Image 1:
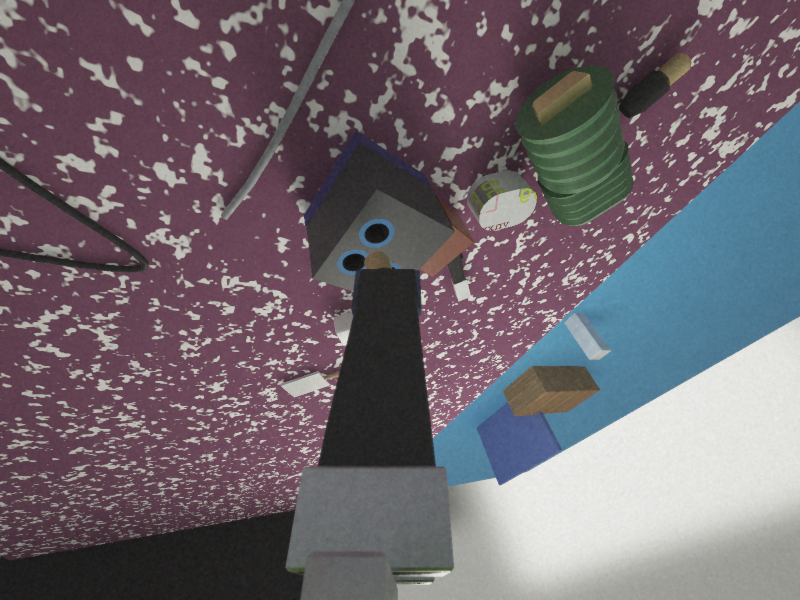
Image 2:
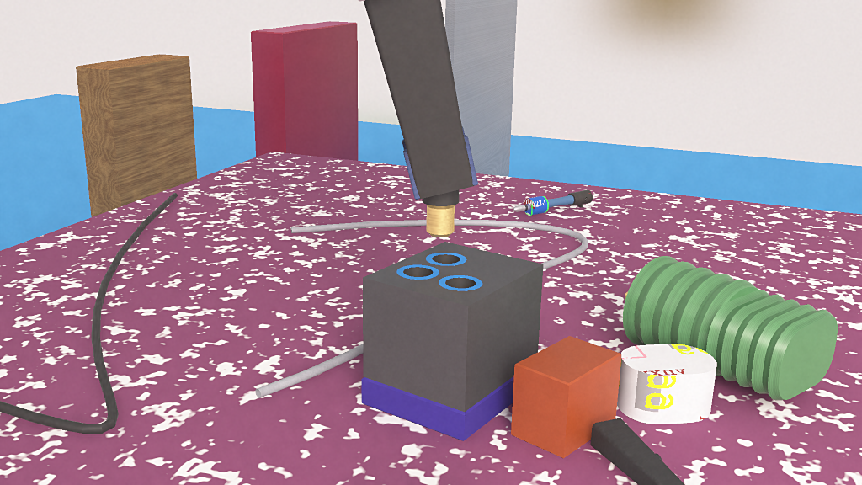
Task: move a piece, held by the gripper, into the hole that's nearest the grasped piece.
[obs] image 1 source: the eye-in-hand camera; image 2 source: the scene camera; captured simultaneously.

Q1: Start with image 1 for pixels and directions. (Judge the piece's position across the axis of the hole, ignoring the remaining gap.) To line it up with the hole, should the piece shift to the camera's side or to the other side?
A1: the camera's side
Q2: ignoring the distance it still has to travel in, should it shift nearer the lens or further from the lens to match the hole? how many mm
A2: nearer the lens, 3.8 mm
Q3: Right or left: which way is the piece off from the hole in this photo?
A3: It's off to the left.
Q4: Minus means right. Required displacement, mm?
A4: -3.8 mm
